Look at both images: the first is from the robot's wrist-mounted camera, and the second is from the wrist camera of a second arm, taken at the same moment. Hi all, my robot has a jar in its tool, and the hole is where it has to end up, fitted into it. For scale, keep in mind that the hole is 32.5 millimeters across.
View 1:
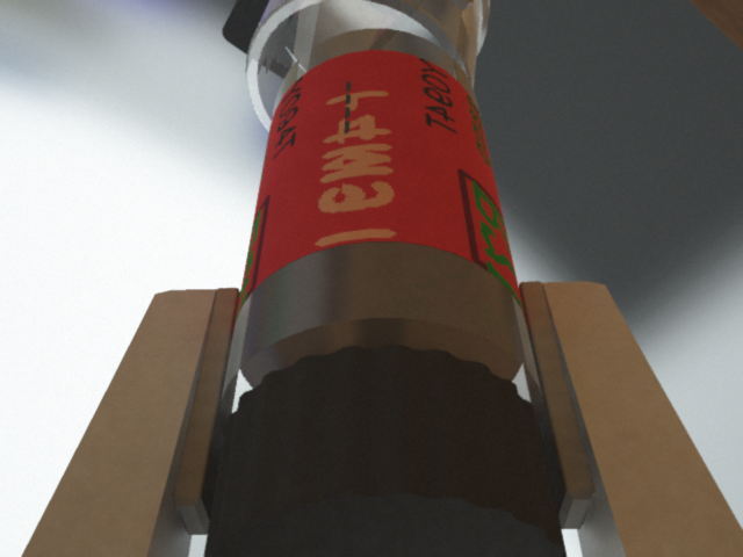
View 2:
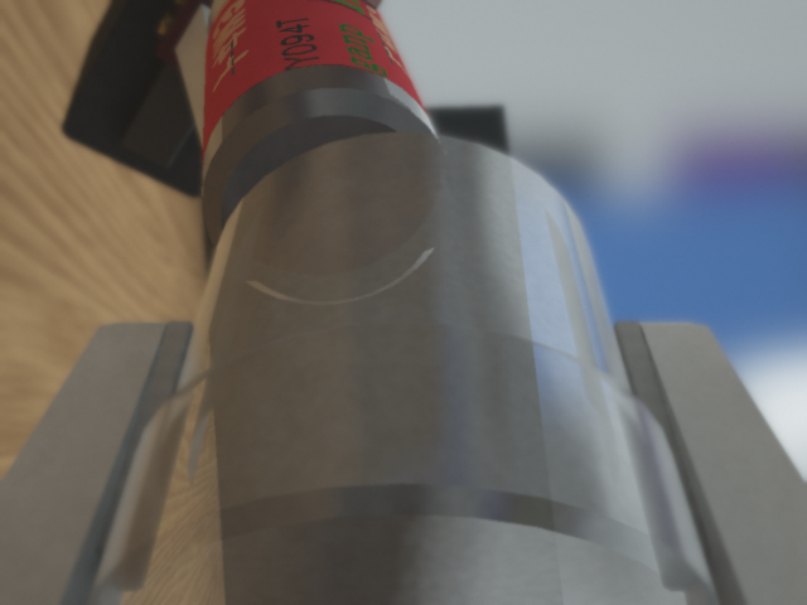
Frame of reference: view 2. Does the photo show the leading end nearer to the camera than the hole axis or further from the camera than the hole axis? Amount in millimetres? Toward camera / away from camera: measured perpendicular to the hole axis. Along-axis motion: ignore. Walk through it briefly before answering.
View 2: leading end at [333, 216], hole at [403, 294]
View 1: leading end at [375, 119], hole at [357, 95]
Let g be the gap along the axis, d the offset away from view 2's camera, and s the offset to the right in view 2
s ≈ -7.7 mm
In view 2 it looks 8.6 mm out along the axis: 0.67 g - 0.74 d - 0.06 s = 8.6
In view 1 it looks 3.4 mm across the axis (right is positive): 0.95 d - 0.31 s = 3.4
Solving: g = 13.3 mm, d = 1.1 mm
=> Further, 1.1 mm
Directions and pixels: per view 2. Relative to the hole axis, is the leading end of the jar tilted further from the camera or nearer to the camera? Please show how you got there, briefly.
Leading end at [333, 216]
50 mm back along its center line: [297, 46]
If it were straight, that would be at [354, 27]
The difference has a component of 20.8 px further from the camera
At about 6.07 px/mm, that's 20.8 / 6.07 = 3.4 mm
Its back end leans asin(3.4 / 50) = 4° that way, so its leading end points nearer to the camera
=> Nearer
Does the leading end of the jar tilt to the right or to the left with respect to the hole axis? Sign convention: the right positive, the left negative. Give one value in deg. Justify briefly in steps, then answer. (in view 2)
Leading end at [333, 216]
50 mm back along its center line: [297, 46]
If it were straight, that would be at [354, 27]
The difference has a component of 56.2 px to the left
At about 6.33 px/mm, that's 56.2 / 6.33 = 8.9 mm
Its back end leans asin(8.9 / 50) = 10° that way, so its leading end points to the right
=> 10
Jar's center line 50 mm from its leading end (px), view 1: [381, 412]
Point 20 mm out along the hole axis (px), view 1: [334, 179]
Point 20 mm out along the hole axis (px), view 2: [403, 179]
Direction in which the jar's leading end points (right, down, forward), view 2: [0.18, 0.62, -0.76]
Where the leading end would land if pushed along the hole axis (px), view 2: [324, 297]
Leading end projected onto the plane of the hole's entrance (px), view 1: [388, 64]
